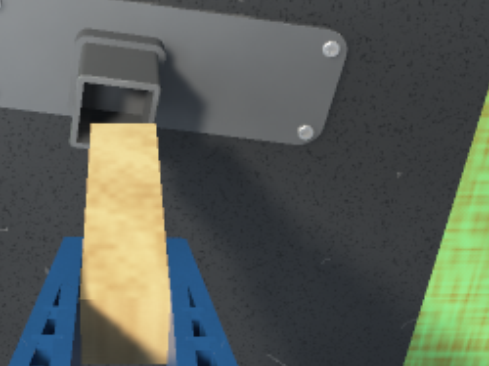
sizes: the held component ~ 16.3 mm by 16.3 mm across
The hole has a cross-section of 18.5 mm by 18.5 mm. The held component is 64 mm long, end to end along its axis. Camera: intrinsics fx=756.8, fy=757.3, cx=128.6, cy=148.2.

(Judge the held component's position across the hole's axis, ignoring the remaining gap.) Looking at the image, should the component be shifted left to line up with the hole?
Yes
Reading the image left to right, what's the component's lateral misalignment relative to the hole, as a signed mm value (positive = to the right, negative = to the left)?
+3 mm
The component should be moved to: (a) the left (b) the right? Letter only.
a
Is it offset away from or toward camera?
Away
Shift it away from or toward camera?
Toward
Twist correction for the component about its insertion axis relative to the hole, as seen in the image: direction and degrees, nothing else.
clockwise 8°
